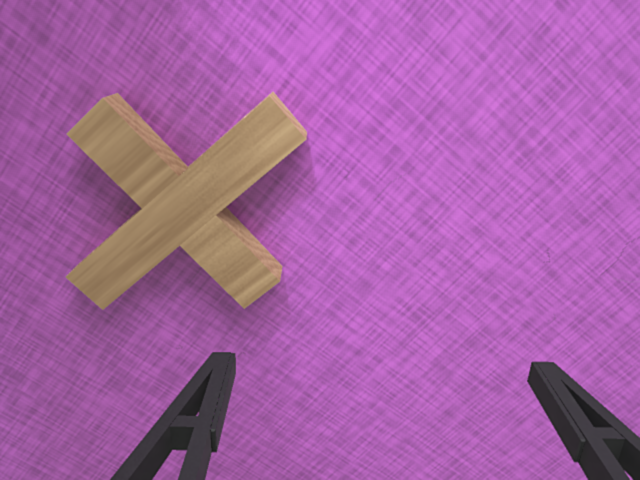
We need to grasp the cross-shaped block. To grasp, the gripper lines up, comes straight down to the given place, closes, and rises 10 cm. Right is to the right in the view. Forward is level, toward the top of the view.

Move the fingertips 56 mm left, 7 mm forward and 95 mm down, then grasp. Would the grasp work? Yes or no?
Yes

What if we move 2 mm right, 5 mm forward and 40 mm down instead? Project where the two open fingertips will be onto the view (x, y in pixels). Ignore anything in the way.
(264, 261) and (485, 268)

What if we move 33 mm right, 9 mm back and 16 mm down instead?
(386, 353) and (635, 361)

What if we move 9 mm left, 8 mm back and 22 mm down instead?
(214, 337) and (454, 344)

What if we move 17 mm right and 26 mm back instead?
(320, 457) and (587, 464)
